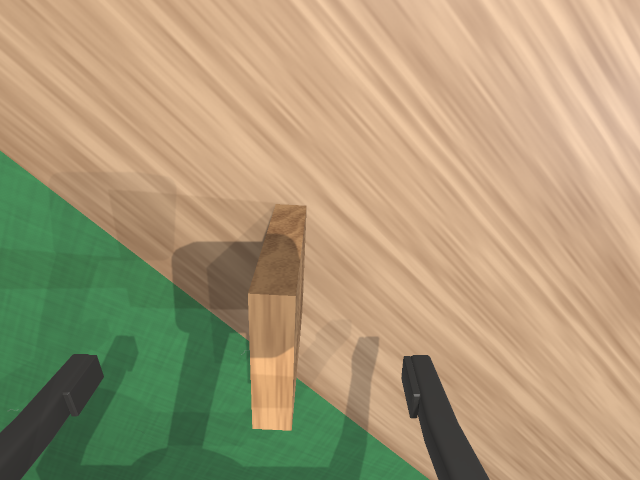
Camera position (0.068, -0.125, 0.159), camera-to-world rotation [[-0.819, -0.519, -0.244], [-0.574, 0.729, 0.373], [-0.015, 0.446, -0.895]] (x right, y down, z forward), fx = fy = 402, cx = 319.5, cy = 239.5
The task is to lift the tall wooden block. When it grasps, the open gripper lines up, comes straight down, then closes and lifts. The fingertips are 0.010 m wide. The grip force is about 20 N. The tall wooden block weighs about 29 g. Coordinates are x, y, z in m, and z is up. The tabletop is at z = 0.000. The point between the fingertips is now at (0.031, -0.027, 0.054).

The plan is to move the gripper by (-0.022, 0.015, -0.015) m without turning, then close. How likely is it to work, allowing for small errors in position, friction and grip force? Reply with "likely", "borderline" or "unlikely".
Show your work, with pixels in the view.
Open fingertips: (156, 383) and (413, 384)
Their height above the table: 0.038 m
Way in: clear.
Between the pads: nothing. They close 0.003 m to the side of it.
Answer: unlikely

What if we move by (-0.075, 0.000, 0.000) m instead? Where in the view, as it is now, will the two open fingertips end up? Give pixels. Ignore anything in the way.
(282, 449) and (550, 451)

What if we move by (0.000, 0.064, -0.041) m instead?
(95, 383) and (305, 384)

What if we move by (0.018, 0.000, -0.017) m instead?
(78, 312) and (357, 312)

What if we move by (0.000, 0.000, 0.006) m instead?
(92, 378) and (405, 379)

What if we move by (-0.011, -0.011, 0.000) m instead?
(144, 360) and (448, 361)
